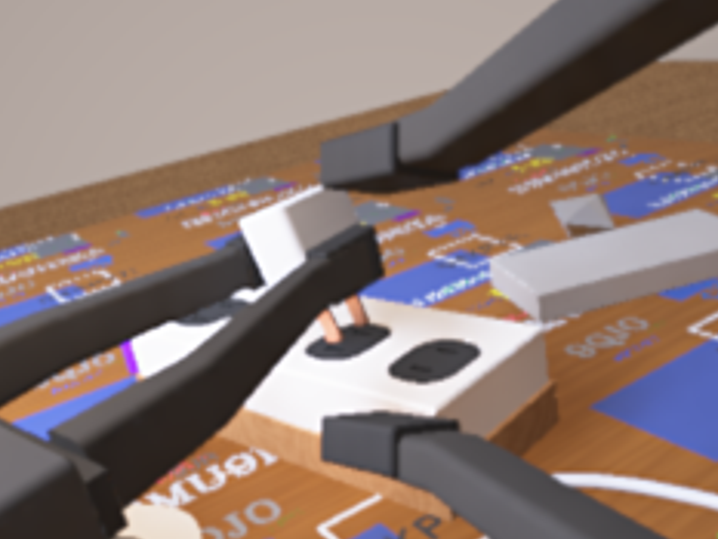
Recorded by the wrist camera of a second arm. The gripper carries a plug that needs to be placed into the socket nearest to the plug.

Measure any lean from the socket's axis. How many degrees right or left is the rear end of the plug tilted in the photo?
13° left.

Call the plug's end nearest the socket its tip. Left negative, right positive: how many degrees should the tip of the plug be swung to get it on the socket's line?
-13°

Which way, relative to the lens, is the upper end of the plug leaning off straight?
Away from the lens
